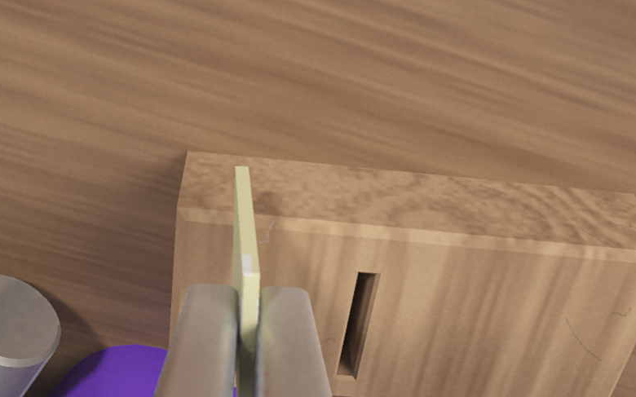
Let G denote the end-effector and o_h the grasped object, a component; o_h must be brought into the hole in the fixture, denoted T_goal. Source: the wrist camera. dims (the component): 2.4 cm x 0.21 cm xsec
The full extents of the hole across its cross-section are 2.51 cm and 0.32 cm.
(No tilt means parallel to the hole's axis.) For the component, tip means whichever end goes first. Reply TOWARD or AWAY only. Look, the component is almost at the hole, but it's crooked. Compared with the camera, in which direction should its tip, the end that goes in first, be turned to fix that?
TOWARD
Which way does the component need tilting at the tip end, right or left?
Right
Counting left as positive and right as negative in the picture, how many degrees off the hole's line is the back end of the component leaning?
-5°
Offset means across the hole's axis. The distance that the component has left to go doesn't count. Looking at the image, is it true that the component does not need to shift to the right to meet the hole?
No
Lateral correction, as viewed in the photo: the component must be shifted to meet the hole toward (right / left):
Right
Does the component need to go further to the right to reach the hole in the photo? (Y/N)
Y
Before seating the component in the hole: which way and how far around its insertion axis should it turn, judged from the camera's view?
clockwise 4°
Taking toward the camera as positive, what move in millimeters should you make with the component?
-24.0 mm
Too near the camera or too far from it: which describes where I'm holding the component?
Too near the camera.
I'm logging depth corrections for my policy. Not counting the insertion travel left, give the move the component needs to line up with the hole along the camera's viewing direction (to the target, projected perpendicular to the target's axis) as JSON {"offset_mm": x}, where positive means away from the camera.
{"offset_mm": 24.0}
